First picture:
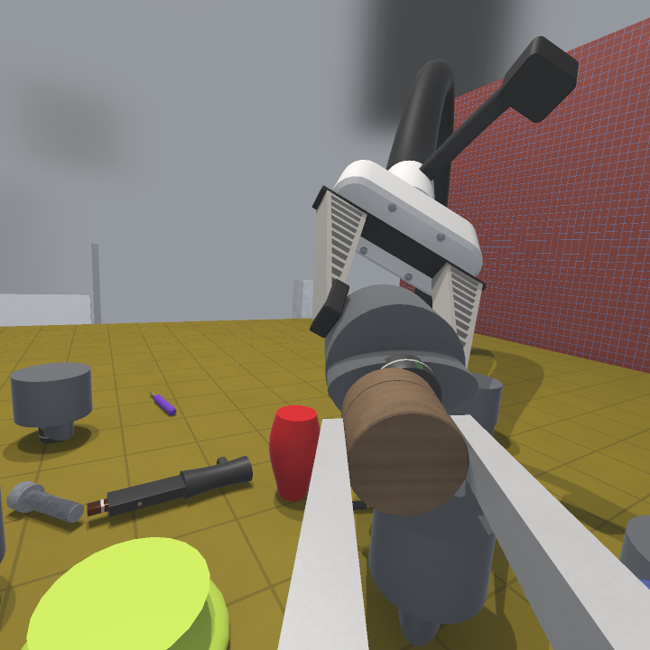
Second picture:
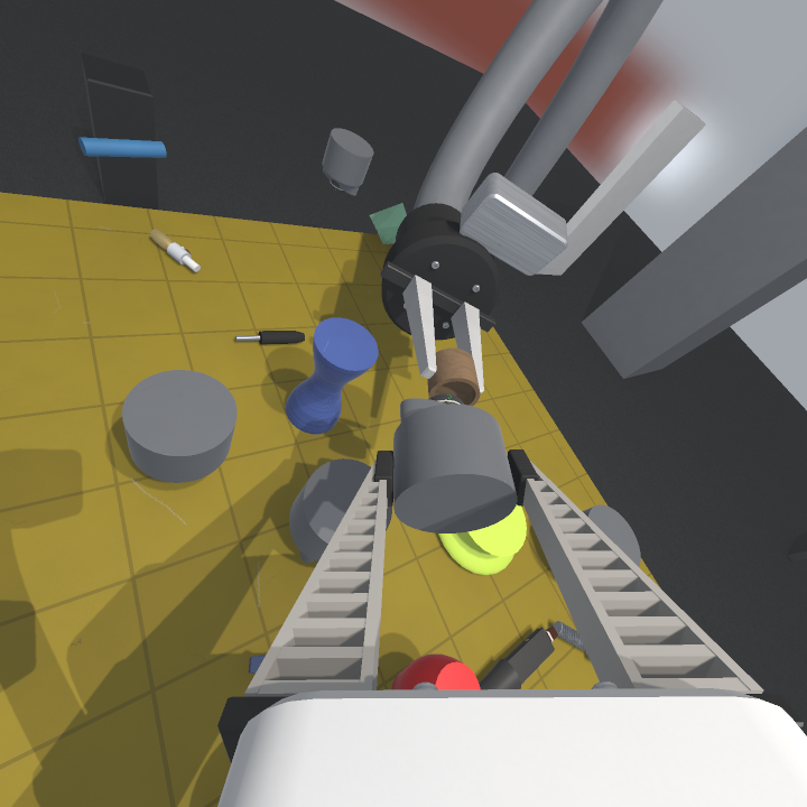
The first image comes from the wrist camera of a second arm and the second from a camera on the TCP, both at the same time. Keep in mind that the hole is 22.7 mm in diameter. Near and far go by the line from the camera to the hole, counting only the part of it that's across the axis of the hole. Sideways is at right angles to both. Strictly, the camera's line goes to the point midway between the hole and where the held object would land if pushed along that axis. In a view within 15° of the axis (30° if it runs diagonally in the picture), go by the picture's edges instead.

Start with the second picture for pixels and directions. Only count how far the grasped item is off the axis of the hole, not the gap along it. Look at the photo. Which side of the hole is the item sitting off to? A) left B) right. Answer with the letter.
A

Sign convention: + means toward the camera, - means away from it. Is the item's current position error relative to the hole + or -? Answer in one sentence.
The error is +.
